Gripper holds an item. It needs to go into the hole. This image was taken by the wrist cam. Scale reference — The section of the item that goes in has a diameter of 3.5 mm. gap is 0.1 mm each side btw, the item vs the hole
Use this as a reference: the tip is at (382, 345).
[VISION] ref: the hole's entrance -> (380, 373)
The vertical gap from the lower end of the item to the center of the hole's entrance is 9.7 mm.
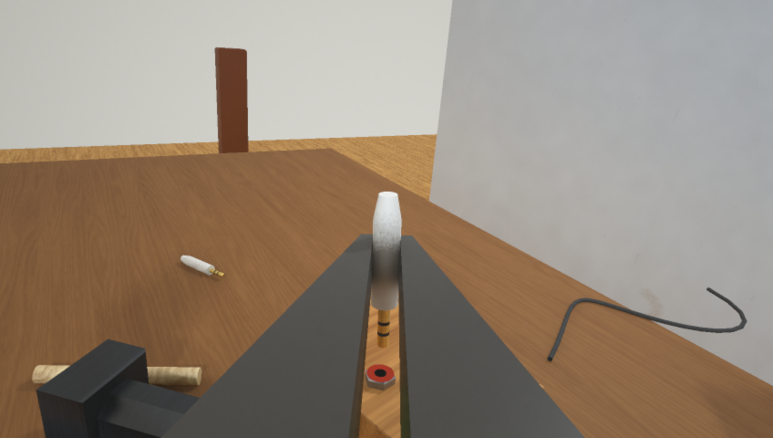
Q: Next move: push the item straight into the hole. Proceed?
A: Not yet. Tilt the item's tail end 3° right, pivoting on its tip. Then slide it straight in.
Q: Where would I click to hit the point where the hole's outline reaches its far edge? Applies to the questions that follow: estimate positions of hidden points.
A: (380, 369)
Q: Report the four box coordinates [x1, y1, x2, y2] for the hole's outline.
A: [374, 369, 386, 377]
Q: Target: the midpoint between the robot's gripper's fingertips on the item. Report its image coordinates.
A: (386, 253)
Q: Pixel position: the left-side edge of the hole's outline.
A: (374, 372)
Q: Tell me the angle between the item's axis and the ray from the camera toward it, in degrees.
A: 56°
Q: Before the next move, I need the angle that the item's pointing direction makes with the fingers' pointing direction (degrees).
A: 90°
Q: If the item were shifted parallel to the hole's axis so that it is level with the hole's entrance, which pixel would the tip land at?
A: (380, 372)
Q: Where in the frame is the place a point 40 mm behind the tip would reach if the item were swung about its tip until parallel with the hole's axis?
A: (394, 219)
